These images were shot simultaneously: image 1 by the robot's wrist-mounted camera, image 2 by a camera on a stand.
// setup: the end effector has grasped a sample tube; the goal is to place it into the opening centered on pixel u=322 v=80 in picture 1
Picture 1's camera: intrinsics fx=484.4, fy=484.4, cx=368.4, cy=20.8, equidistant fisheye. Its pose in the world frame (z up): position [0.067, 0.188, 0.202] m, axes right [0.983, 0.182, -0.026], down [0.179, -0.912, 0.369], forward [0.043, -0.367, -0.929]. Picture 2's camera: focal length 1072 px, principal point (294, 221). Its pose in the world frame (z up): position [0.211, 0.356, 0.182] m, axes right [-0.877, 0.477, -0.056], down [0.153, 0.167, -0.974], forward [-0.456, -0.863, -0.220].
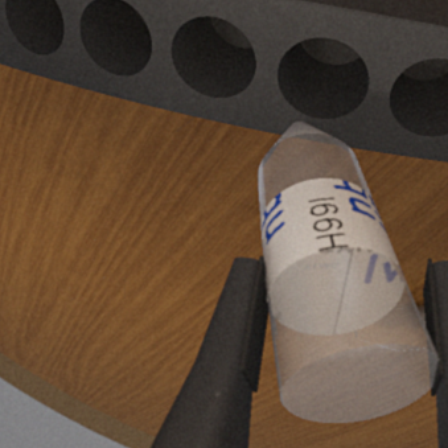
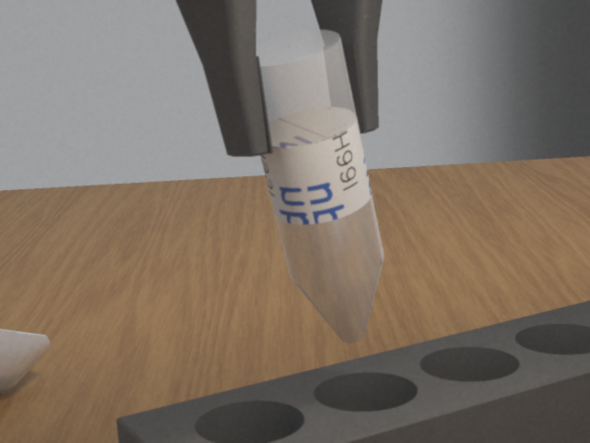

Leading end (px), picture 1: (299, 131)
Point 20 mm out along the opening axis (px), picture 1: (315, 114)
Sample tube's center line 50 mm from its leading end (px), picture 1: (323, 241)
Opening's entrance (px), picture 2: (365, 391)
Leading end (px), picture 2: (352, 336)
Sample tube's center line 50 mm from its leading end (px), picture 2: (318, 182)
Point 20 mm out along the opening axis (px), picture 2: (362, 323)
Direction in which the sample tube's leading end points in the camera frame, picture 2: [0.21, 0.88, 0.42]
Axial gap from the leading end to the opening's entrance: 11.7 mm
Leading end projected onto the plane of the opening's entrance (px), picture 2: (354, 374)
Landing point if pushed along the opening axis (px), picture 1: (304, 111)
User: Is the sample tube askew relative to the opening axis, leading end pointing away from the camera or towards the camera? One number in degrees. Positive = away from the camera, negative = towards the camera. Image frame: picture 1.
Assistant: 8
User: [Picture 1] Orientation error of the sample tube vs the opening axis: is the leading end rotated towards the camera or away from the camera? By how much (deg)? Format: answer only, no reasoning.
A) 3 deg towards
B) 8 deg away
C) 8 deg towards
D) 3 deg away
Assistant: B
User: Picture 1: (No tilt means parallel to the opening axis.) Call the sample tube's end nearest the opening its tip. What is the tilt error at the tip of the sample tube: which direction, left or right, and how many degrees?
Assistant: Left, 13°
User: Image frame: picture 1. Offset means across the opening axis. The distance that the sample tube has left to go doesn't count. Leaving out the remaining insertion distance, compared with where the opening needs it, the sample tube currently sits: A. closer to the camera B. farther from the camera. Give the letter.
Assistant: B
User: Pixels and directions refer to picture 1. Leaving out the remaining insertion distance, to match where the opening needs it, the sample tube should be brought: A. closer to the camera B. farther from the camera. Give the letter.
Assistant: A
